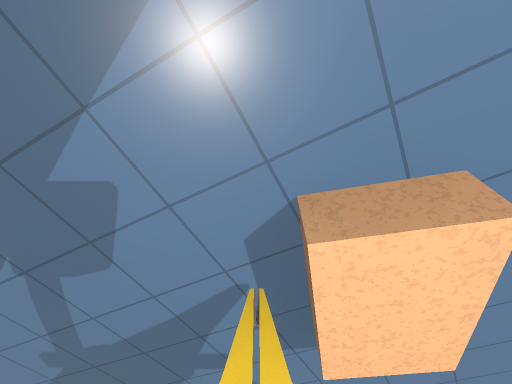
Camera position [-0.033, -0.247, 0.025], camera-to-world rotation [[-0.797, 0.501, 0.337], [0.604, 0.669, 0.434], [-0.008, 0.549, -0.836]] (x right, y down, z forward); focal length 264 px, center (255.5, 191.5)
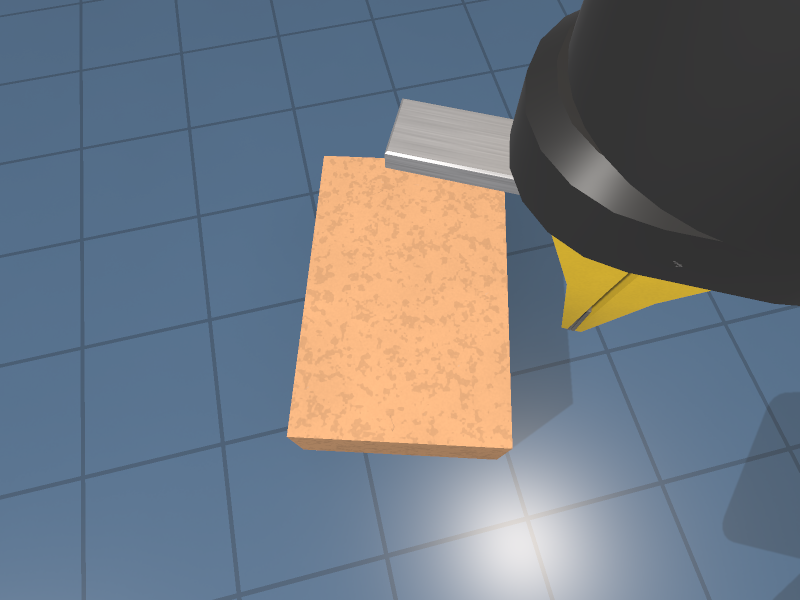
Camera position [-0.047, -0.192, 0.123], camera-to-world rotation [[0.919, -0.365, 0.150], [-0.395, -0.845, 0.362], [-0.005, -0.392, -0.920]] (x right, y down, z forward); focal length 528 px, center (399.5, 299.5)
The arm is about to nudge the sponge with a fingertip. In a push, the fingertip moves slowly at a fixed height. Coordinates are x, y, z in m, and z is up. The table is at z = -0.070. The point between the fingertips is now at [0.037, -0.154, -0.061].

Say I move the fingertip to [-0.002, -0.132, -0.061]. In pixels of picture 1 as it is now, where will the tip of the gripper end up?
[345, 283]

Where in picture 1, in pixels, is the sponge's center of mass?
[383, 291]

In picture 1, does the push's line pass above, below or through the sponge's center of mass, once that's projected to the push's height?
Through it

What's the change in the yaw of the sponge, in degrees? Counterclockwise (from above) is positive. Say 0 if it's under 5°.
0

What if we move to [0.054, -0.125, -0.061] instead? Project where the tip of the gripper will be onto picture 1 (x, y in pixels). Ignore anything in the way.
[264, 326]

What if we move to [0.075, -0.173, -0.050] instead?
[172, 317]
